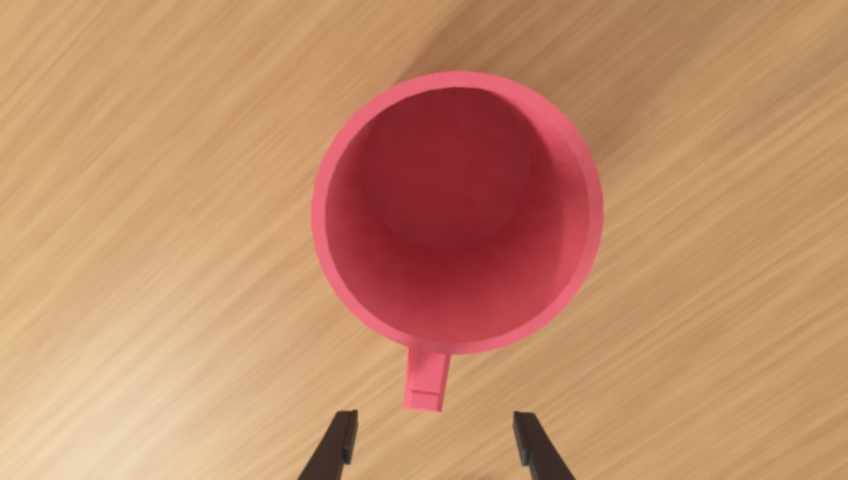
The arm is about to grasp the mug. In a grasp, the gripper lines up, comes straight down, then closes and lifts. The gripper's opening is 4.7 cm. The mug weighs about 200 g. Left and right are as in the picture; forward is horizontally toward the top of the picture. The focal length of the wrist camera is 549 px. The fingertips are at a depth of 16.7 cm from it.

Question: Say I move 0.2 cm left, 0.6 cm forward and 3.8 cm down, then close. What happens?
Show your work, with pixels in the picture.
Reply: Open fingertips: (363, 340) and (491, 341)
Their height above the table: 3.9 cm
Way in: clear.
The fingers overlap it by 3.6 cm from their tips.
Width at the pads: 1.2 cm
Once gripped, the pads press on it head-on.
Weight: about 200 g
Center of mass: (446, 203), 5.1 cm horizontally from the middle of where it's gripped
The pads can hold that.
Answer: It's held firmly, and lifts cleanly.
